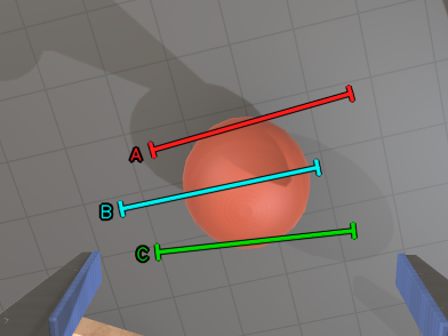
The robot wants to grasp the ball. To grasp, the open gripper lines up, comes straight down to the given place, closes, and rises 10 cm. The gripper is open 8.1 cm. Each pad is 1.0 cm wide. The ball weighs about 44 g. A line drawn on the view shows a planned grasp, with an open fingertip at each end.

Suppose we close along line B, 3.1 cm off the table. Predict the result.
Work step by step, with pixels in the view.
Open fingertips: (121, 208) and (317, 167)
Way in: clear.
The fingers overlap it by 2.1 cm from their tips.
Width at the pads: 5.0 cm
Once gripped, the pads press on it about 10° from head-on.
Weight: about 44 g
Center of mass: (246, 180), 0.2 cm horizontally from the middle of where it's gripped
The pads can hold that.
Answer: It's held firmly, and lifts cleanly.
